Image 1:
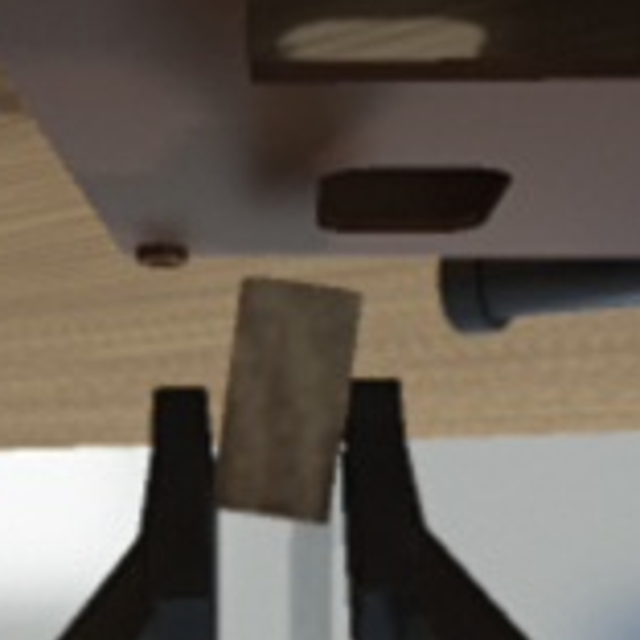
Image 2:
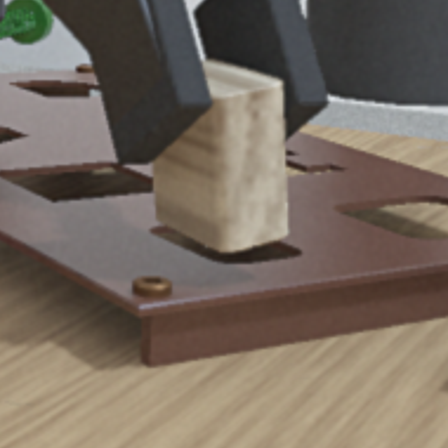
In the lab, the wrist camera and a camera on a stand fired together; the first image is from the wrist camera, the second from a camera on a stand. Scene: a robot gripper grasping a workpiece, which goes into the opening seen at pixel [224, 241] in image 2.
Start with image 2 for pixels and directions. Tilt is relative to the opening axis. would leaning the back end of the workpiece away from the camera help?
yes

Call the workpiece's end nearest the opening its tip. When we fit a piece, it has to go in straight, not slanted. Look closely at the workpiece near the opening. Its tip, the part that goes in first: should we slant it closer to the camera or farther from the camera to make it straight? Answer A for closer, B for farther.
A

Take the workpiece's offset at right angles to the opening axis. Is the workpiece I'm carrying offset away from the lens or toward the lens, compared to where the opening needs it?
It's offset toward the lens.

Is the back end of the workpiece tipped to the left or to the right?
left

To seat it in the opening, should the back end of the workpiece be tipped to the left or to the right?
right

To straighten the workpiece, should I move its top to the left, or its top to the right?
Top to the right

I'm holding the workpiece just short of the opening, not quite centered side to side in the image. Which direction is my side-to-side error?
Leftward.
